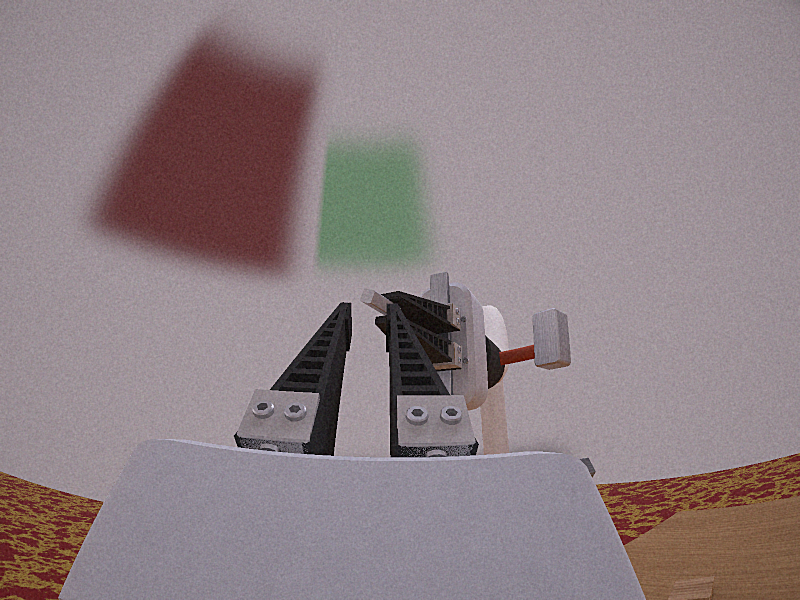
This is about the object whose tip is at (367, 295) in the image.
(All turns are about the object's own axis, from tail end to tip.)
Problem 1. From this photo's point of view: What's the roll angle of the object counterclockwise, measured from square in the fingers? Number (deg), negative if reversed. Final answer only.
-20
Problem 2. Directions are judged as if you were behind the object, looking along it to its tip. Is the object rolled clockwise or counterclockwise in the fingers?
Counterclockwise
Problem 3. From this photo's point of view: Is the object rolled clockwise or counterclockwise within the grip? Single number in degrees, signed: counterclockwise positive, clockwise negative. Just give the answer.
-20
